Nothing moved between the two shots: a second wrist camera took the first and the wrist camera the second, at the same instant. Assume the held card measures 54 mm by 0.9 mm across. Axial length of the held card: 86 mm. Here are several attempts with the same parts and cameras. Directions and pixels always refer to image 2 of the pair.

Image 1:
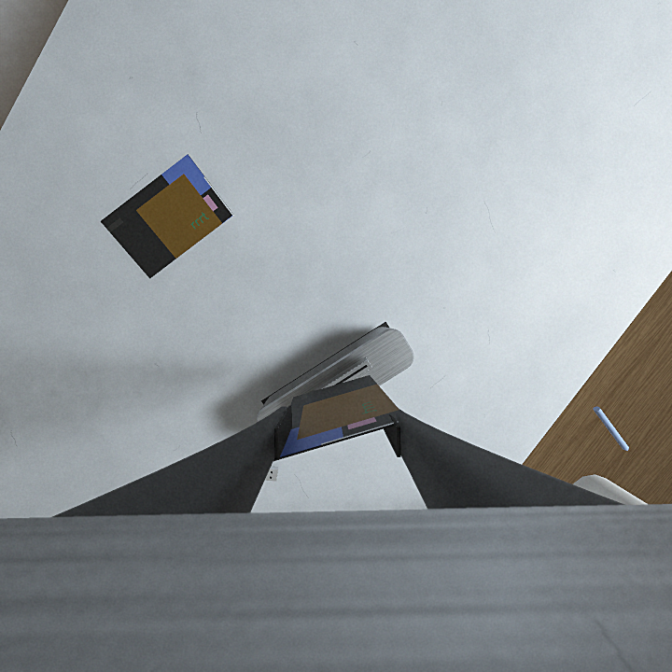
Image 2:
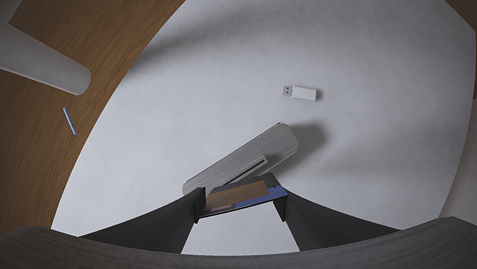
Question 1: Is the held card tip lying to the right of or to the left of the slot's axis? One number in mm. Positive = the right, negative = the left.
+3
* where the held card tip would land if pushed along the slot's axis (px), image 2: (242, 178)

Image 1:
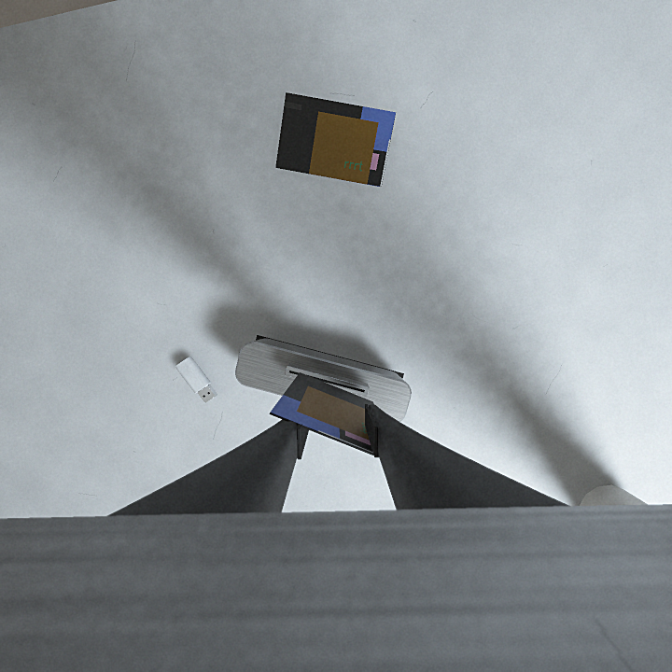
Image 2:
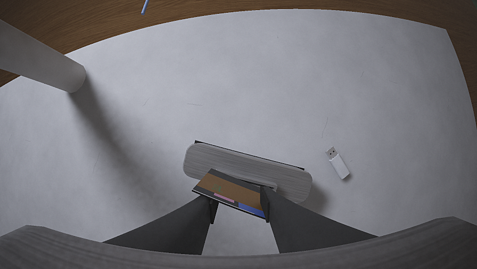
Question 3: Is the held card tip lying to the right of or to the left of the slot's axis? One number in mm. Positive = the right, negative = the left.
-7
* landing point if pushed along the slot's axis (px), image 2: (239, 178)

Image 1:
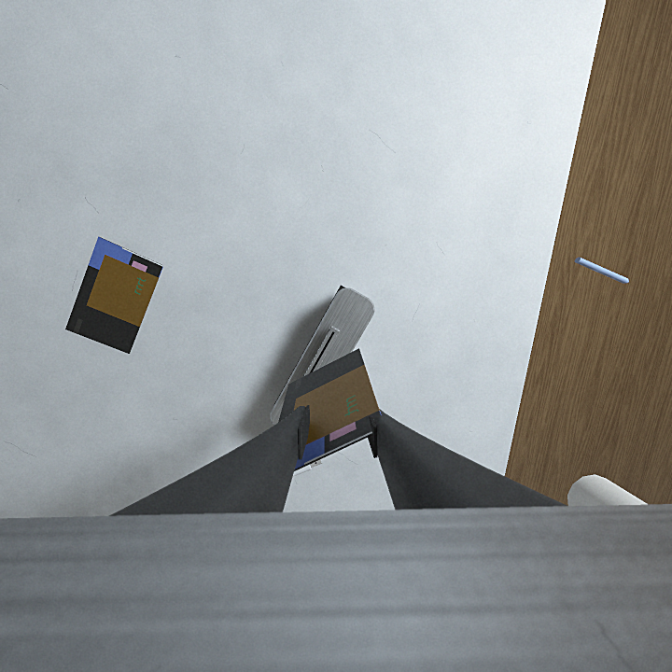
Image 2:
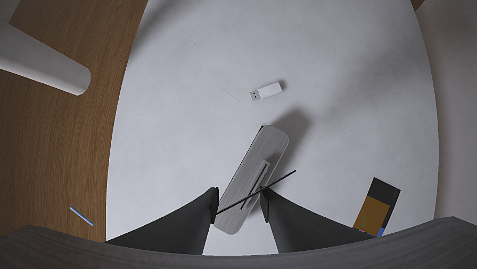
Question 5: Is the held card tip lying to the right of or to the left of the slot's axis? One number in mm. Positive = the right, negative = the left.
-6
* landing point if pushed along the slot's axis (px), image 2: (247, 190)
